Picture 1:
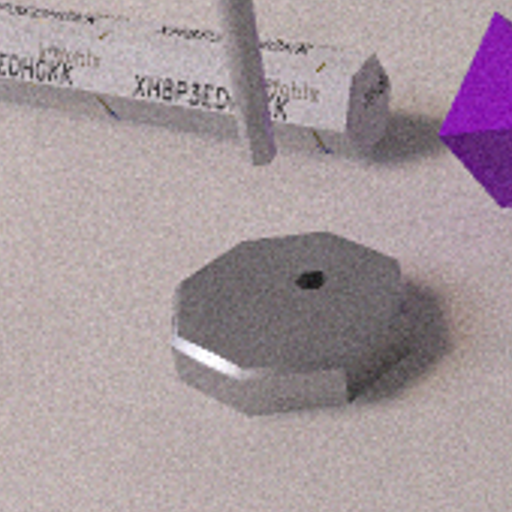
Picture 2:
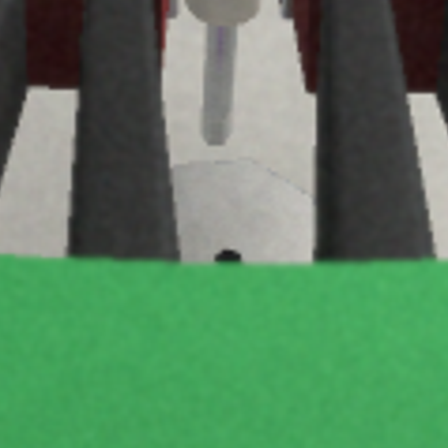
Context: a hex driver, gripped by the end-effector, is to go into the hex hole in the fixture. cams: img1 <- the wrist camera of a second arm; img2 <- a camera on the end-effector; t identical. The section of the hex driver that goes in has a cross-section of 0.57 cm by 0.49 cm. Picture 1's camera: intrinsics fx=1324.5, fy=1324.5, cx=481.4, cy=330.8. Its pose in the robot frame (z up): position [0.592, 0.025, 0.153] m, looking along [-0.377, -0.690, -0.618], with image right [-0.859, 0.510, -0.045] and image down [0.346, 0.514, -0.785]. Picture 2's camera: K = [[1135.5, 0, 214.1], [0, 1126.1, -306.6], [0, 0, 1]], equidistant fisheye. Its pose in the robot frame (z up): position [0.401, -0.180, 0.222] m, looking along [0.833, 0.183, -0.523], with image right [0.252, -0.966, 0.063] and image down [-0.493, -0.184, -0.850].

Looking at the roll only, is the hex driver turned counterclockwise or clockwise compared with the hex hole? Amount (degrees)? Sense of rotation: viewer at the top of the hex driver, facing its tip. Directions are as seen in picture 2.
Can't tell exactly from this view: probably between 4.0 degrees counterclockwise and 37.0 degrees counterclockwise. A closer look or another angle would help.

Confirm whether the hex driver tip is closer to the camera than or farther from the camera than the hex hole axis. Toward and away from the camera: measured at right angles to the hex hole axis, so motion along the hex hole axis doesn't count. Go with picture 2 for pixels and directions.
Farther

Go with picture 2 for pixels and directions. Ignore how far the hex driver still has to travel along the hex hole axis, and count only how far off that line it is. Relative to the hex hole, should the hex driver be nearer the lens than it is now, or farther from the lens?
Nearer
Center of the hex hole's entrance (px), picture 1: [311, 280]
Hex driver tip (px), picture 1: [260, 158]
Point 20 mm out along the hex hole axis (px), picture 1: [297, 188]
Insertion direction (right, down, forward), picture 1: [0.05, 0.78, 0.62]
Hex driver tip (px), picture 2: [215, 136]
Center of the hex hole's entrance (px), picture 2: [228, 260]
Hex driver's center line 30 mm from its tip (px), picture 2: [221, 35]
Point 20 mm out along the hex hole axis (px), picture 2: [236, 211]
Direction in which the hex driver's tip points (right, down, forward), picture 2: [-0.03, 0.86, 0.51]
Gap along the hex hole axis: 32.4 mm
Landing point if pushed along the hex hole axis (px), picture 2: [205, 221]
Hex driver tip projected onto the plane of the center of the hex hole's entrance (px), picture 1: [286, 314]
